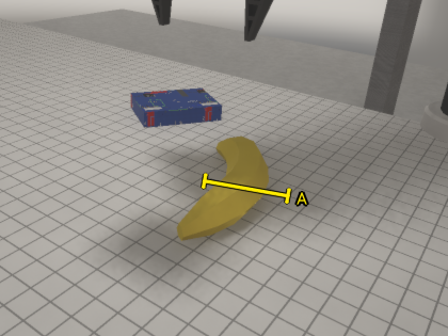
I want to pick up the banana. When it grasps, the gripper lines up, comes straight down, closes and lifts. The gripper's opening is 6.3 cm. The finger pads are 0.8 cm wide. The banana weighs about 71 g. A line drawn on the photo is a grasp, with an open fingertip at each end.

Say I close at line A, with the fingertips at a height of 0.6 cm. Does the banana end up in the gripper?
Yes
